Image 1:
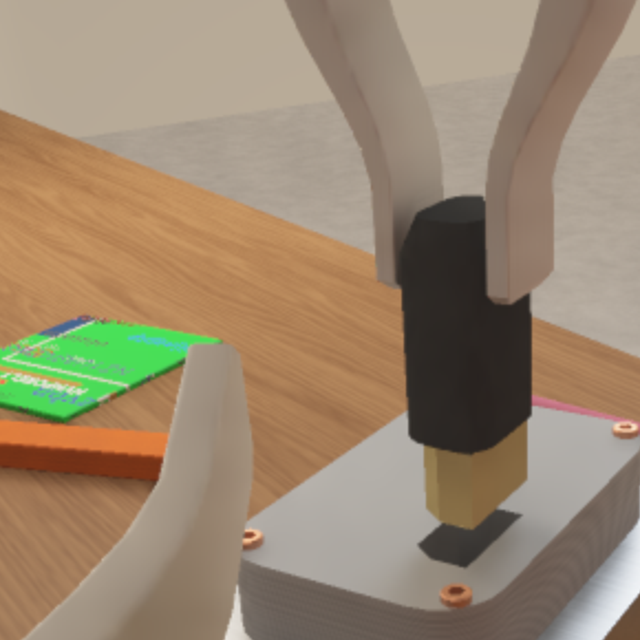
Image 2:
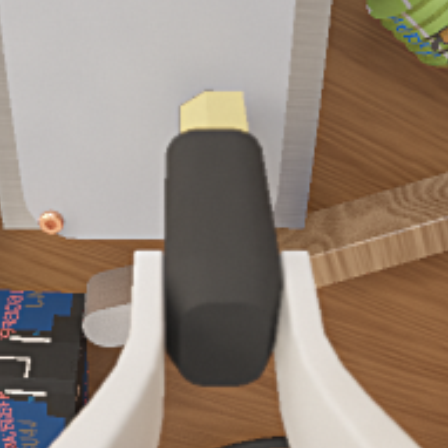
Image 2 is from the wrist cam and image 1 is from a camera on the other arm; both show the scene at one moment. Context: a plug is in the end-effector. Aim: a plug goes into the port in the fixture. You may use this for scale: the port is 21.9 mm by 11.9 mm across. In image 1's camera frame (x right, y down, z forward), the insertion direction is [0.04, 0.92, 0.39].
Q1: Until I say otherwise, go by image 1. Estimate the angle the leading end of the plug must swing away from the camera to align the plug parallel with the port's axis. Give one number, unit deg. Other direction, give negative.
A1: 0
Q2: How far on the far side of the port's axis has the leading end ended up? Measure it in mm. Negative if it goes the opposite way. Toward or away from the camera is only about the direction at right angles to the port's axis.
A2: +2.9
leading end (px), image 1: (473, 498)
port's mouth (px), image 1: (466, 533)
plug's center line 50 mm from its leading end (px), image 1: (465, 230)
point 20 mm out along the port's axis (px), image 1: (463, 432)
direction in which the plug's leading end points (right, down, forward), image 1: [0.04, 0.92, 0.39]
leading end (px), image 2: (210, 139)
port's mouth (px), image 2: (209, 138)
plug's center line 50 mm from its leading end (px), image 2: (222, 328)
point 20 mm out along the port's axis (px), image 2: (213, 198)
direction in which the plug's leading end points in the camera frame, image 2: [0.00, -0.68, 0.73]
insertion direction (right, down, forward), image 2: [0.00, -0.68, 0.73]
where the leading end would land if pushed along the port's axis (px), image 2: (208, 124)
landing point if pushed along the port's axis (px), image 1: (474, 525)
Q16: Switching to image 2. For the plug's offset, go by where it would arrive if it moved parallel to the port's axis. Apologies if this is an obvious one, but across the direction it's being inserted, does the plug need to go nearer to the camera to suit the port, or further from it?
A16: further
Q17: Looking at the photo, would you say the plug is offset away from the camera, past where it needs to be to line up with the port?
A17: No
